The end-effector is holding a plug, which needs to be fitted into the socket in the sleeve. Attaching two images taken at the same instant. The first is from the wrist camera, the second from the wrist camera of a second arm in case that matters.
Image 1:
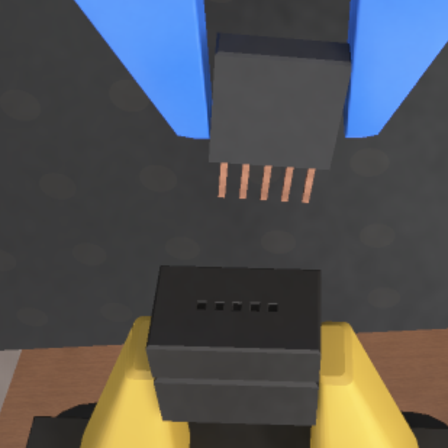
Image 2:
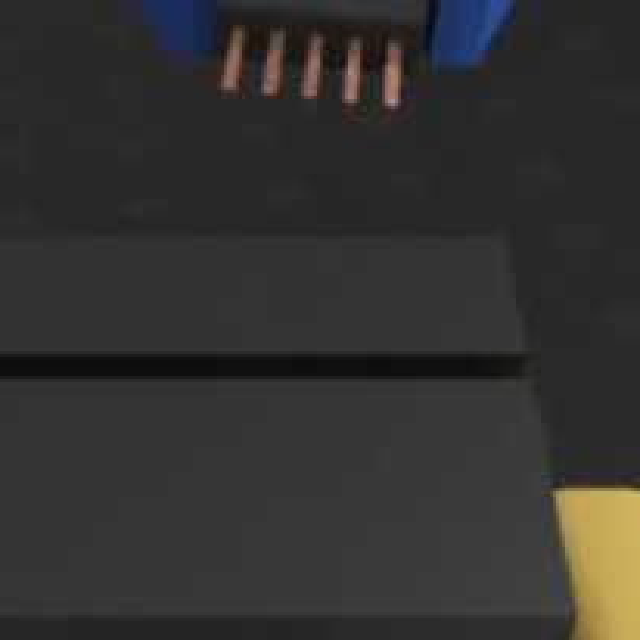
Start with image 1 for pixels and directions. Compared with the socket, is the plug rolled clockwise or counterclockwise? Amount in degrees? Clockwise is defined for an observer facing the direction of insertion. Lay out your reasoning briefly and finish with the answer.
Across its tip, its midline runs from (218, 194) to (308, 200)
Matched to the socket, that would run from (218, 193) to (308, 201)
So it's rolled about 2° counterclockwise
=> 2 degrees counterclockwise
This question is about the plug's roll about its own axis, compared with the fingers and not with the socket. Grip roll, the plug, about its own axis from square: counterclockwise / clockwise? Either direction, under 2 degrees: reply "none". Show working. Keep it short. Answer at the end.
Across its tip, its midline runs from (218, 194) to (308, 200)
Square in the fingers, that would run from (218, 194) to (308, 200)
So it's rolled about 0°
=> none
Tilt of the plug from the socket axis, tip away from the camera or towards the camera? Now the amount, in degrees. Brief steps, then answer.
If it were straight, the plug would be seen about 40° from end-on
It's seen about 40° from end-on
Its back end leans 40 - 40 = 0°
=> 0 degrees
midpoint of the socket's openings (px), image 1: (236, 306)
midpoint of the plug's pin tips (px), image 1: (263, 197)
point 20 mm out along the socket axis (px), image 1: (230, 217)
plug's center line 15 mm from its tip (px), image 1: (276, 108)
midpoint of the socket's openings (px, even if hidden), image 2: (242, 355)
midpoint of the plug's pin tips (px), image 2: (308, 102)
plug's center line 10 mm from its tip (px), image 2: (319, 20)
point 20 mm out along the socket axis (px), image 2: (242, 133)
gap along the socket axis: 23.8 mm
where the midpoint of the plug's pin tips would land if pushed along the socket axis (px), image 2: (322, 359)
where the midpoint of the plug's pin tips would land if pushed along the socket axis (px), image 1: (266, 305)
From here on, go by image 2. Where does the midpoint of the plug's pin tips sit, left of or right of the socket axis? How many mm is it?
4.1 mm right
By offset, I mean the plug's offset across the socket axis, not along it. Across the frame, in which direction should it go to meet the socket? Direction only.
left
